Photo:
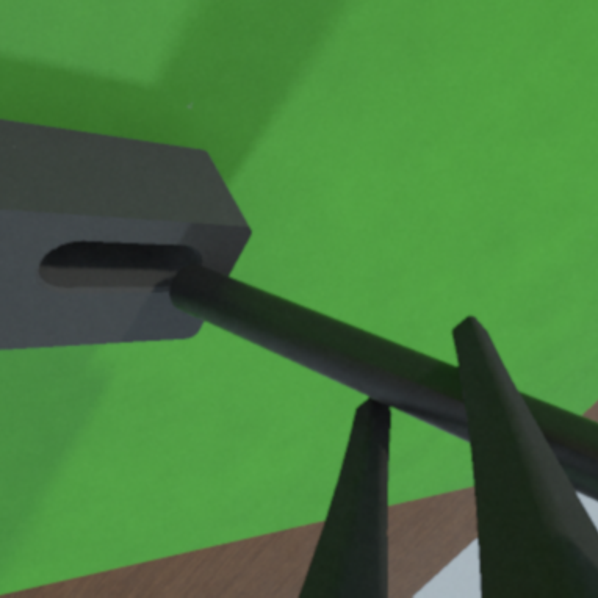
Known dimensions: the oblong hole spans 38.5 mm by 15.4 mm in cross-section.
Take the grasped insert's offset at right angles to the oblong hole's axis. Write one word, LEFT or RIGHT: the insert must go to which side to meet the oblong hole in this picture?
LEFT

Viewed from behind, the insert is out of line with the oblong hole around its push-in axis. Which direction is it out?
Clockwise

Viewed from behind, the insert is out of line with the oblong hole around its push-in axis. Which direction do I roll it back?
Counterclockwise

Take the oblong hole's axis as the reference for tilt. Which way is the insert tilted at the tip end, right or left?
Left

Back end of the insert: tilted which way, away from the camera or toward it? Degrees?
Toward the camera, 17.7°

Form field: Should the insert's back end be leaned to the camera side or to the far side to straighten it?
The back end should be leaned 17.7° to the far side.

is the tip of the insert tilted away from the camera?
yes

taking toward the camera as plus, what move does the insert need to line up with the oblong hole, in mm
+22.4 mm

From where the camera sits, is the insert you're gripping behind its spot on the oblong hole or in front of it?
Behind

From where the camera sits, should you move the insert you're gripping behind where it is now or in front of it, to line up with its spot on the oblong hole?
In front
